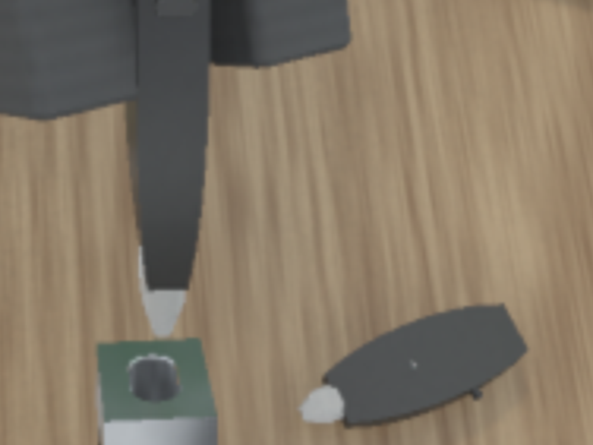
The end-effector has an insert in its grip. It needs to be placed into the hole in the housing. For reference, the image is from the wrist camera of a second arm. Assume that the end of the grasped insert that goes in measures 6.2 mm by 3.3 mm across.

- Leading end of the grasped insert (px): [161, 328]
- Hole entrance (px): [154, 378]
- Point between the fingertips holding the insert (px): [172, 78]
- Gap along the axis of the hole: 4.5 mm
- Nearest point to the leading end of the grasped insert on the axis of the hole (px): [154, 331]
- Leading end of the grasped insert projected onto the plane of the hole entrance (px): [161, 374]
